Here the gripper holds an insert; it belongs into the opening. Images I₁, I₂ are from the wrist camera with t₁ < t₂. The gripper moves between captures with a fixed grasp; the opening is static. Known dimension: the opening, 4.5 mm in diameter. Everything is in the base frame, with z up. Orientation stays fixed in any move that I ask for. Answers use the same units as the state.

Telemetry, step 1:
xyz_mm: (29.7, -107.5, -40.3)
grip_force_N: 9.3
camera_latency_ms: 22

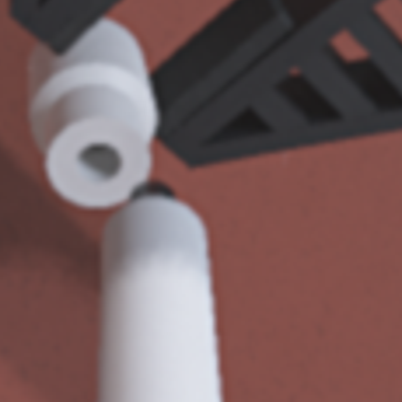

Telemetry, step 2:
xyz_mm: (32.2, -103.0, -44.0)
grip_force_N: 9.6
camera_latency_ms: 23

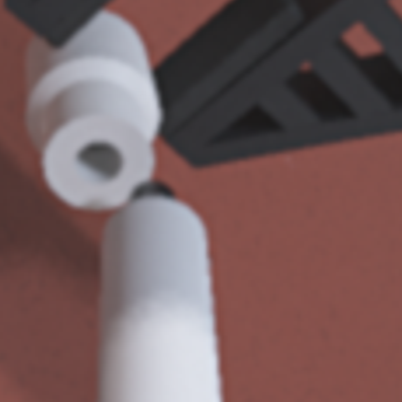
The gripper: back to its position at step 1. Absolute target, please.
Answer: (29.7, -107.5, -40.3)
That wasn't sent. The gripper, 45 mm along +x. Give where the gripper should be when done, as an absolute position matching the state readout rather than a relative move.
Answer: (77.2, -103.0, -44.0)
